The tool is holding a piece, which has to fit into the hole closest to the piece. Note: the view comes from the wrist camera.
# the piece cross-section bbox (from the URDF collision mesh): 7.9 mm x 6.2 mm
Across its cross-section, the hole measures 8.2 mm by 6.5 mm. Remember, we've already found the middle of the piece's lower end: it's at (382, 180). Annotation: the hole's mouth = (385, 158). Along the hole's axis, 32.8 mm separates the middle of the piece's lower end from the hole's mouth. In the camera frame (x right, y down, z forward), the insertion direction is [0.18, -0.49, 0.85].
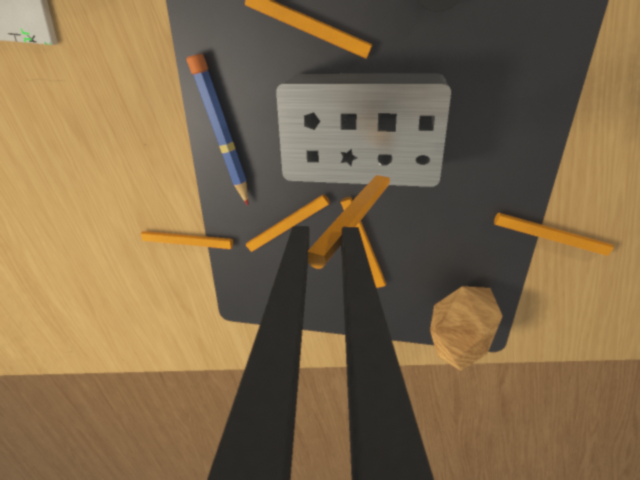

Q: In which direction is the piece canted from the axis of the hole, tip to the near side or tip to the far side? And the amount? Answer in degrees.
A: Near side, 3 deg
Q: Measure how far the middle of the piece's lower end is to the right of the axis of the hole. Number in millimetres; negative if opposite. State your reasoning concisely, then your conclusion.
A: Tip at (382, 180), hole at (385, 158)
Gap along the axis ≈ 32.8 mm
Pushed straight in, it lands at (384, 158)
Its miss has a component of 0.1 px left
Scale that way ≈ 1.8 px/mm
Offset = 0.1 / 1.8 = 0.1 mm
Final answer: -0.1
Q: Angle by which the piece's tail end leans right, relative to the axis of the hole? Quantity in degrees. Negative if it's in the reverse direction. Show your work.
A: Tip at (382, 180)
50 mm back along its center line: (342, 226)
If it were straight, that would be at (376, 227)
The difference has a component of 33.4 px left
At about 2.55 px/mm, that's 33.4 / 2.55 = 13.1 mm
Its tail end leans asin(13.1 / 50) = 15° that way, so its tip points right
Final answer: -15
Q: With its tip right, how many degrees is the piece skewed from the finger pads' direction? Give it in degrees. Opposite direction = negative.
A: 24
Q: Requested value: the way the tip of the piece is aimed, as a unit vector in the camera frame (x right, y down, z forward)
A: [0.43, -0.48, 0.76]
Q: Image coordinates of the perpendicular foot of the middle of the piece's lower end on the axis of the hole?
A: (382, 180)
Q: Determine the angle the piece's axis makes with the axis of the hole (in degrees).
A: 15 deg
